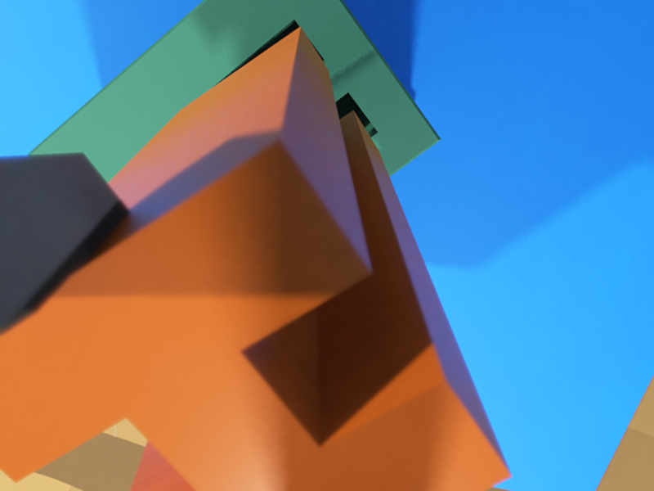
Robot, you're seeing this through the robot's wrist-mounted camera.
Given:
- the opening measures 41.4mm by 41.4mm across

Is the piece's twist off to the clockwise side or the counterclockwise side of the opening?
clockwise
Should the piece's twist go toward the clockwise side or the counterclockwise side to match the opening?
counterclockwise
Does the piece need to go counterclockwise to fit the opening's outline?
Yes
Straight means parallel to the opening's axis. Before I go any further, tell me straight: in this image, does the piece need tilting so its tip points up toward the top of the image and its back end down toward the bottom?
No
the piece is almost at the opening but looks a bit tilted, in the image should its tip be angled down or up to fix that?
its tip should be angled down.
